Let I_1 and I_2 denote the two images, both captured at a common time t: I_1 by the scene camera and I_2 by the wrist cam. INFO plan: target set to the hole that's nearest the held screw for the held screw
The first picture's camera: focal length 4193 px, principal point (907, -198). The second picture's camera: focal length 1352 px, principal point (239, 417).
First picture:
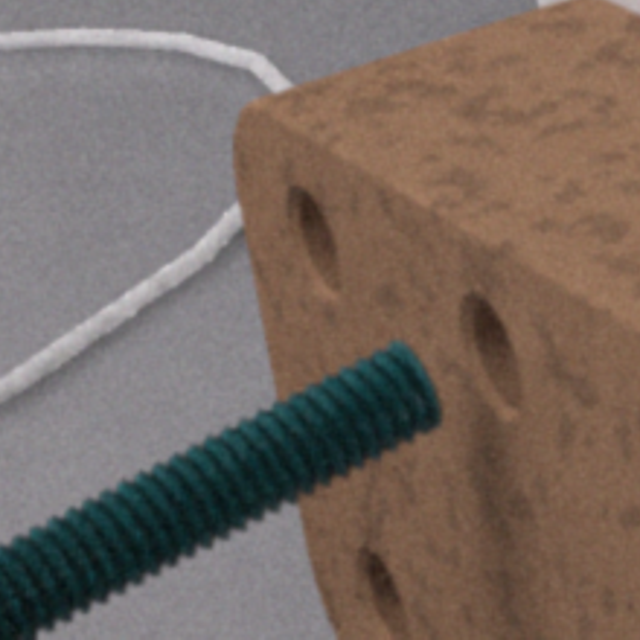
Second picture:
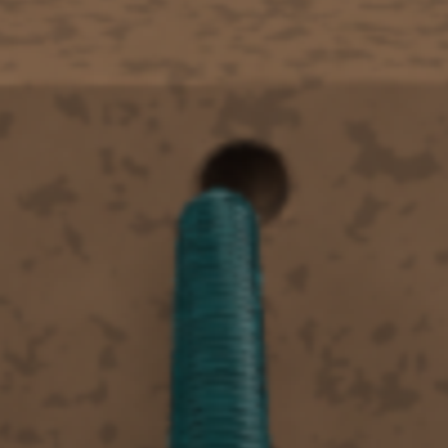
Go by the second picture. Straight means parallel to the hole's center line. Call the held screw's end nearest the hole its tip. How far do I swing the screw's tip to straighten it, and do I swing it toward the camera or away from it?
8°, away from the camera
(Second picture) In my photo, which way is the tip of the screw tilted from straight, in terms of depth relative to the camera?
Toward the camera
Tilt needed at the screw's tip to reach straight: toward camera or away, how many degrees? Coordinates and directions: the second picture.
Away, 8°
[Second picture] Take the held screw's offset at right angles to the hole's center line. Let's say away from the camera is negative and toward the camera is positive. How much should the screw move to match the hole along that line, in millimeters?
+1.1 mm
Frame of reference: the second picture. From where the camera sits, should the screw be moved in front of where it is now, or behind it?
in front
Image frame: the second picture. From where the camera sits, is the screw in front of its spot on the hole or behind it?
behind
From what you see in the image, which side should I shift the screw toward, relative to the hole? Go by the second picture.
The right
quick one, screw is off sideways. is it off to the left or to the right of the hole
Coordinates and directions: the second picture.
to the left
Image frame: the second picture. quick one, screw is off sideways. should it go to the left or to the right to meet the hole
to the right
